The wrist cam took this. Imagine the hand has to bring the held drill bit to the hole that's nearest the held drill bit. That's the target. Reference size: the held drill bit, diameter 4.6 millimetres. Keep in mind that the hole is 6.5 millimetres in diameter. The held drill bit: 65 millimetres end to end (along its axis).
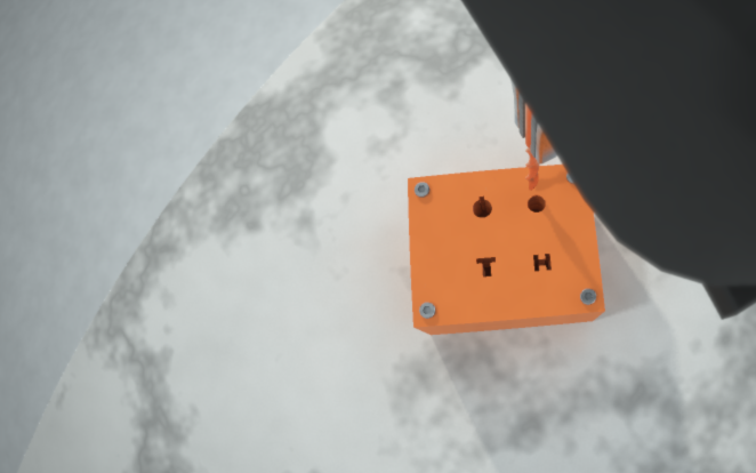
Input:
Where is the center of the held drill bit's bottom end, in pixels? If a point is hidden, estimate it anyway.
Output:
(531, 184)
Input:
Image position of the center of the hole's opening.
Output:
(536, 203)
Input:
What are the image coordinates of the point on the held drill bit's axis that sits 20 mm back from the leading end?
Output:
(532, 163)
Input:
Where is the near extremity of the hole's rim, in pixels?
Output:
(536, 212)
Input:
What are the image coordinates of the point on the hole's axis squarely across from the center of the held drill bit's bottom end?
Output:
(536, 200)
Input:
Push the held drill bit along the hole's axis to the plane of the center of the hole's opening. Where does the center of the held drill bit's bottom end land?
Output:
(531, 187)
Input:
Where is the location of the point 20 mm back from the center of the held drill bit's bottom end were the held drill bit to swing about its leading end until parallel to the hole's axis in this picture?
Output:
(532, 163)
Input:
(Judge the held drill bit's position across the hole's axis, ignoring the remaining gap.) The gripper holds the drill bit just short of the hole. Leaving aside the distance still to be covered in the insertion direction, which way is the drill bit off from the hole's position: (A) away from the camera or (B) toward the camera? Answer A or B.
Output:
A
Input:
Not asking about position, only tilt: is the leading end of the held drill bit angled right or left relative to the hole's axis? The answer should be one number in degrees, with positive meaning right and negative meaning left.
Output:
0
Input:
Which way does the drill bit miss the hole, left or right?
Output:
left
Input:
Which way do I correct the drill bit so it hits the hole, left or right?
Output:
right
